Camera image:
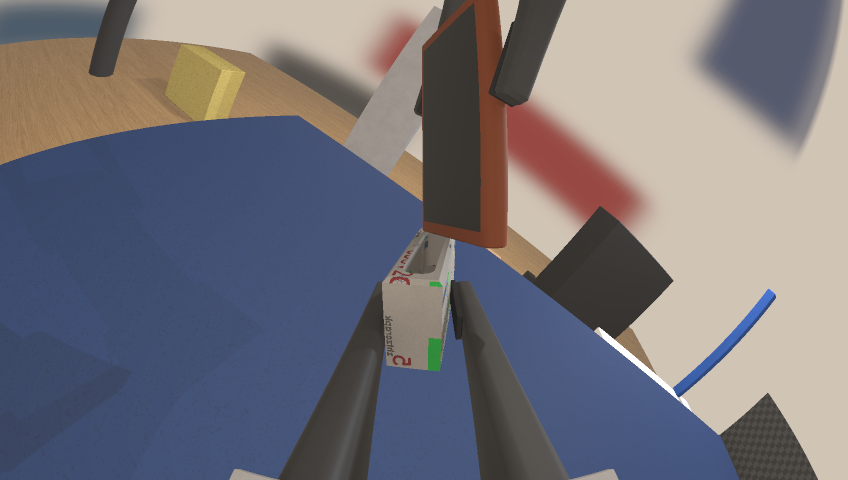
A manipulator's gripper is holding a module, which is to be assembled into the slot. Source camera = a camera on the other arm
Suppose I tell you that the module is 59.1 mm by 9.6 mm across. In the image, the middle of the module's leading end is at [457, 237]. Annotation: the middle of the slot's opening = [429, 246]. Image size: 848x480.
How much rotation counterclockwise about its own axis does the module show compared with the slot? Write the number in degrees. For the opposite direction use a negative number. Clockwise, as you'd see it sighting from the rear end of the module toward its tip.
+31

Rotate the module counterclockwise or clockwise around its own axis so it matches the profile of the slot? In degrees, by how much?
31 degrees clockwise

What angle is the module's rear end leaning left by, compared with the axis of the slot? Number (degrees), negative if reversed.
+1

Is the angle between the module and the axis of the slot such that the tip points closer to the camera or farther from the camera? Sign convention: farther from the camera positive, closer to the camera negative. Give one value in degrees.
-7

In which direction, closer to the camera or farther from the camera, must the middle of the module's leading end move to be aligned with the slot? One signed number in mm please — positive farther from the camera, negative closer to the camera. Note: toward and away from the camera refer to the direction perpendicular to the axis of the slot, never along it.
-1.7

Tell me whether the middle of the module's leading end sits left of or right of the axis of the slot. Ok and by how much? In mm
11.4 mm right

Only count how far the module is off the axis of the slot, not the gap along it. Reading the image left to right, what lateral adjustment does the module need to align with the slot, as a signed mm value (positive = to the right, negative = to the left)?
-11.4 mm
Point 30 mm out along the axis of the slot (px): [430, 172]
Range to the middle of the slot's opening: 12.6 cm
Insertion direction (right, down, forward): [-0.01, 0.96, 0.27]
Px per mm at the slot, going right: 2.4
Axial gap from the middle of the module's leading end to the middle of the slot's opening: 3.7 mm
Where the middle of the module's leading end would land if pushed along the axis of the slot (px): [457, 246]
